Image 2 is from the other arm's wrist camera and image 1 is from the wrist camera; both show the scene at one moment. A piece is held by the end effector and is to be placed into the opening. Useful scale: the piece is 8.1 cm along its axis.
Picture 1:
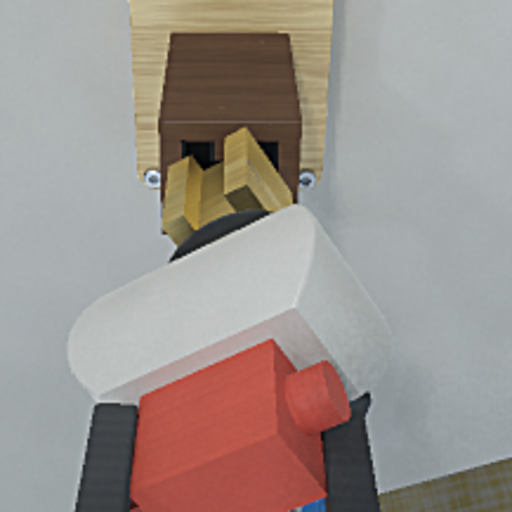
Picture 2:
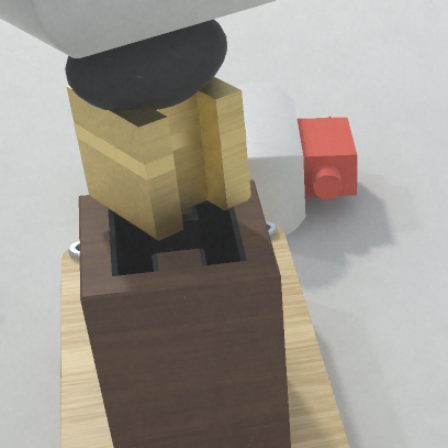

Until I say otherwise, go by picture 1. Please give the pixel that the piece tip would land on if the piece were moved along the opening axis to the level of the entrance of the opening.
(230, 165)
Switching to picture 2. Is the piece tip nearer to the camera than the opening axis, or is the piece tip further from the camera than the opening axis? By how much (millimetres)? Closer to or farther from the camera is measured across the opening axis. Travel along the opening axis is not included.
Further, 4.7 mm
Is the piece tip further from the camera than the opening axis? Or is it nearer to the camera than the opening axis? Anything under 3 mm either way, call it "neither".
Further
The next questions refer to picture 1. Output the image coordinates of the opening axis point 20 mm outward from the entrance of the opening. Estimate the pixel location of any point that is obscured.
(229, 235)
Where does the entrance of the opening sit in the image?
(229, 181)
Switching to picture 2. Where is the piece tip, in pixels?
(171, 199)
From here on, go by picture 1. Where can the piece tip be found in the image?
(230, 177)
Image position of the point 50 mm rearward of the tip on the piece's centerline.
(229, 337)
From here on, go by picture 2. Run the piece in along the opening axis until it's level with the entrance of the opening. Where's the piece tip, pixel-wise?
(174, 219)
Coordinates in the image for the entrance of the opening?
(175, 232)
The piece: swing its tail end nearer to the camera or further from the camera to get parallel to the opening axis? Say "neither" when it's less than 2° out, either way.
neither
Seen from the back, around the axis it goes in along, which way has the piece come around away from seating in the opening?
Counterclockwise
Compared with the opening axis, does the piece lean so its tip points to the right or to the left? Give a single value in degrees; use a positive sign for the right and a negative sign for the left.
0
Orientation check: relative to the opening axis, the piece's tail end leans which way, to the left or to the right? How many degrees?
0°
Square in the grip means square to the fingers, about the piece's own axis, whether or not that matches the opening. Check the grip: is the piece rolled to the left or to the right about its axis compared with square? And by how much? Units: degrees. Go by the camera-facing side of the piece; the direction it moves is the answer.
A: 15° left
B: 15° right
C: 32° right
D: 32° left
C
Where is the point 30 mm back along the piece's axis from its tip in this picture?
(149, 50)
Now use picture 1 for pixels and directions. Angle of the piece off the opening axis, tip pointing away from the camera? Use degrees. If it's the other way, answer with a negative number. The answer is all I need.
1
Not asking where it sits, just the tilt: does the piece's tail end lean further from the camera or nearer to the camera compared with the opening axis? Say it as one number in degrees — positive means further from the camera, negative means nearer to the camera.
-1
